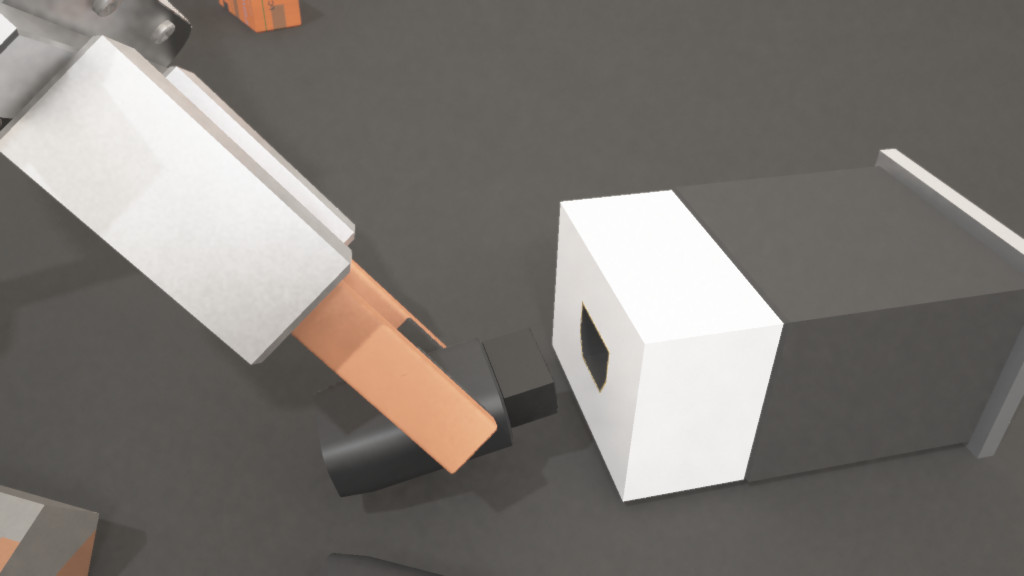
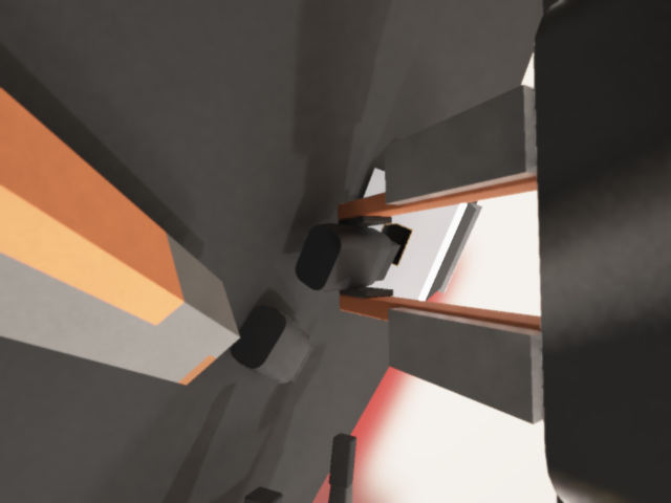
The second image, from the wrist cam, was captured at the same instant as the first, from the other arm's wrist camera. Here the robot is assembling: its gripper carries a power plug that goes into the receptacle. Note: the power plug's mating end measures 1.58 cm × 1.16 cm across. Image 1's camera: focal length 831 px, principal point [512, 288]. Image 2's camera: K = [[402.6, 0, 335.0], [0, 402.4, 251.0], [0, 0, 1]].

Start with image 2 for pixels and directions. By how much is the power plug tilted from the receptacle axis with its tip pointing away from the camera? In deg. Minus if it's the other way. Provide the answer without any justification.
-10
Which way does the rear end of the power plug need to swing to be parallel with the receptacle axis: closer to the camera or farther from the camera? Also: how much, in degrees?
closer, 10 degrees
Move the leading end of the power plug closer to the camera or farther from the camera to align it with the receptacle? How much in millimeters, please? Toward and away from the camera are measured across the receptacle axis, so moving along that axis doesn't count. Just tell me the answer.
closer, 2.4 mm
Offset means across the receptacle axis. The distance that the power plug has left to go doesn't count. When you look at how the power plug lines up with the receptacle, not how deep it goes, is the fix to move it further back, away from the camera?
No
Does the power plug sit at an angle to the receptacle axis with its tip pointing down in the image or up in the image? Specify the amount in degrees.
down, 4 degrees
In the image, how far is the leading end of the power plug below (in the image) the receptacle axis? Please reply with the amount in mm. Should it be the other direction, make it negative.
5.0
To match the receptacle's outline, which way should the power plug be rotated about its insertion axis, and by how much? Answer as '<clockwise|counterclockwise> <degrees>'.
counterclockwise 4
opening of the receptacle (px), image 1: [593, 350]
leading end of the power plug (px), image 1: [545, 373]
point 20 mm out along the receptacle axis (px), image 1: [497, 364]
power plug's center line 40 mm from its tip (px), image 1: [346, 438]
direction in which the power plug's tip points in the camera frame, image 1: [0.95, -0.29, 0.12]
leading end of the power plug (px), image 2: [380, 256]
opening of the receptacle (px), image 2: [391, 242]
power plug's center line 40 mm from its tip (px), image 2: [324, 257]
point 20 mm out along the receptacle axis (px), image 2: [378, 244]
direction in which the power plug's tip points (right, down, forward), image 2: [0.55, 0.00, 0.83]
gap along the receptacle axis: 11.6 mm
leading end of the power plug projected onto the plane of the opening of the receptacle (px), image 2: [388, 254]
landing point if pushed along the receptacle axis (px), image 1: [602, 365]
